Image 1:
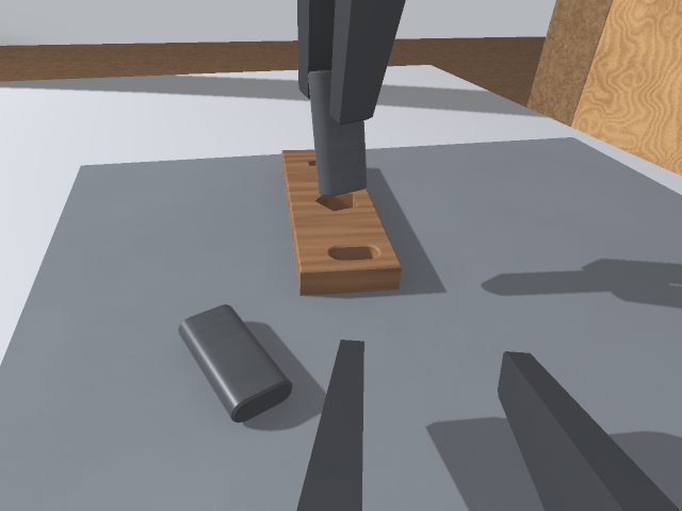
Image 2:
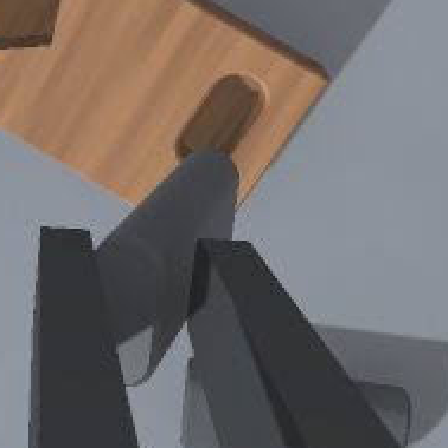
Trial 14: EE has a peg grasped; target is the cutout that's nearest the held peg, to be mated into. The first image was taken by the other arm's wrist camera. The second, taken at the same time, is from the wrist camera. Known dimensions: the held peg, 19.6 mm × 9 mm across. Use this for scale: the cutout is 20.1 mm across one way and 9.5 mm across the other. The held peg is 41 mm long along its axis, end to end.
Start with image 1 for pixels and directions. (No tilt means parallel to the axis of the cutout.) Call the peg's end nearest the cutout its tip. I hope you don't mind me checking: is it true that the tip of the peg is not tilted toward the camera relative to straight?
No

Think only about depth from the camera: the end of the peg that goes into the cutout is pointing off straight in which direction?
Toward the camera

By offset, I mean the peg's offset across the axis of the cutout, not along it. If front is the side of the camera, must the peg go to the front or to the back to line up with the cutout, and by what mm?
To the back, 1.1 mm.

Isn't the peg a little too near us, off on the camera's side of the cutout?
Yes

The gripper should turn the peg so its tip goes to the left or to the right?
So the tip goes to the left.

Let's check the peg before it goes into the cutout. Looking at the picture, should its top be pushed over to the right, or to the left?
Right

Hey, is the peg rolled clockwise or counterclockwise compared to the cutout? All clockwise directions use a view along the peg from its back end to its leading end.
Counterclockwise
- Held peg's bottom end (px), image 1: (343, 191)
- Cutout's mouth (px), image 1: (354, 251)
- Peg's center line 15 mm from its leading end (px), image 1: (340, 149)
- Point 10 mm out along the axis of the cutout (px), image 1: (356, 230)
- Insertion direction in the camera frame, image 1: [-0.05, 0.83, 0.56]
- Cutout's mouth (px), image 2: (221, 124)
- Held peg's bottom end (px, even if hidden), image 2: (206, 207)
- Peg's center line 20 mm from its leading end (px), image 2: (171, 252)
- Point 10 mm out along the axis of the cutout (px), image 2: (223, 142)
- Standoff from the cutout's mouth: 26.9 mm
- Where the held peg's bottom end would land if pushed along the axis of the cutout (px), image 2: (202, 150)
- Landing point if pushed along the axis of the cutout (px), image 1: (339, 252)
